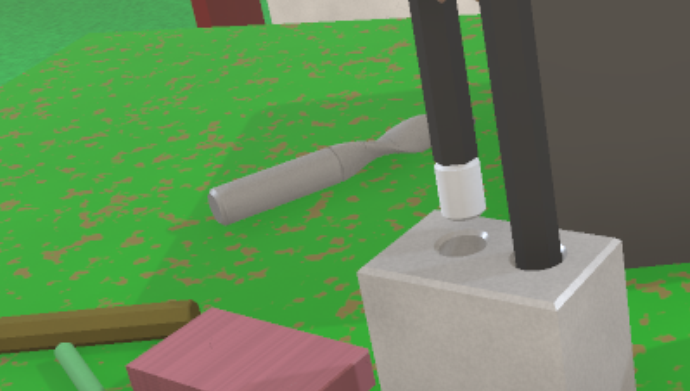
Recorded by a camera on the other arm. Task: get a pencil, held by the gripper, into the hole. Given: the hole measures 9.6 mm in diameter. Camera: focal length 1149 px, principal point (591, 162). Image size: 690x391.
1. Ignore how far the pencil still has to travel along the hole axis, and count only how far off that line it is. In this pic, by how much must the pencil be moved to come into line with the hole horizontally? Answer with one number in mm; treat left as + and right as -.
+1.3 mm

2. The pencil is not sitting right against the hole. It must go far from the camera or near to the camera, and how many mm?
Near to the camera, by 4.1 mm.

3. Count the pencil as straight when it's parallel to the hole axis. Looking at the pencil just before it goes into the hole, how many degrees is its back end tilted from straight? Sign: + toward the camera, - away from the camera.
-5°
